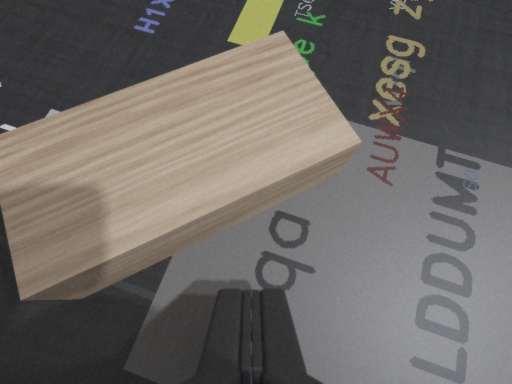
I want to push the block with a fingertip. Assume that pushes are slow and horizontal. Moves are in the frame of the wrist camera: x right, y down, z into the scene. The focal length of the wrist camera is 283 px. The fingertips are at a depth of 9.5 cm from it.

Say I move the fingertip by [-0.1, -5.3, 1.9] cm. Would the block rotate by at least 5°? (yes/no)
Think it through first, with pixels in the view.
The push goes from [251, 311] to [250, 160].
In the view, it goes mostly up.
The center of mass is at [185, 160].
The push's line passes right of the center of mass.
Pushing up, right of the center of mass, turns it counterclockwise.
Answer: yes

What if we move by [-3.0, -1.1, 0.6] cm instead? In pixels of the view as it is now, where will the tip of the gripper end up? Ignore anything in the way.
[166, 273]

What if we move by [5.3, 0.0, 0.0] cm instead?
[408, 311]
